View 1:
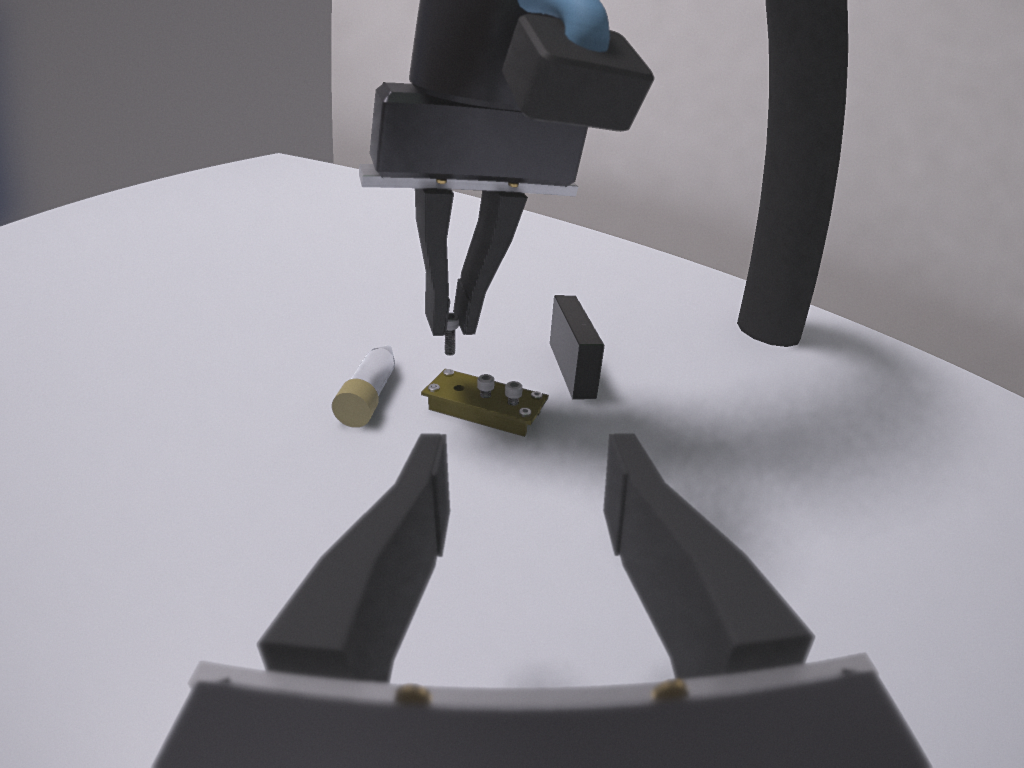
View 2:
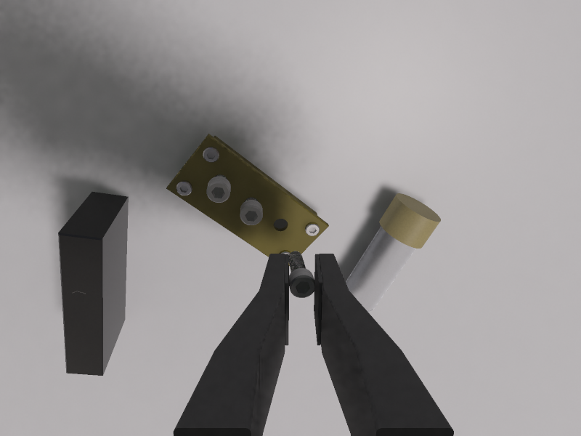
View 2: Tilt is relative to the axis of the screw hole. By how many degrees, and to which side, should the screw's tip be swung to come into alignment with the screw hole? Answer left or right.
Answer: 2.2 degrees, right
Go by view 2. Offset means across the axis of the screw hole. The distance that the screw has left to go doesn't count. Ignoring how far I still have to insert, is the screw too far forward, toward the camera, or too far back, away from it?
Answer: It's too far back.
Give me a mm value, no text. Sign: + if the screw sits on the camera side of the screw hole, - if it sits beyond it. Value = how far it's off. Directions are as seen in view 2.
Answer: -3.8
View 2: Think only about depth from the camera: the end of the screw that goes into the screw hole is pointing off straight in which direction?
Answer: Away from the camera
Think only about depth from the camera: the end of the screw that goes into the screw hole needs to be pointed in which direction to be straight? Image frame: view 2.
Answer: Toward the camera
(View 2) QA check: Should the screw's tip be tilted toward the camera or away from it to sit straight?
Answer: The tip should be tilted 6.3° toward the camera.
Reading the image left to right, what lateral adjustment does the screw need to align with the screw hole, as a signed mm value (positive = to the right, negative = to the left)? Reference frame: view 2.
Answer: -4.0 mm
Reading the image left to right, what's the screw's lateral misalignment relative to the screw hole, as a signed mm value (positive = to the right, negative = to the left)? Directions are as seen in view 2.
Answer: +4.0 mm
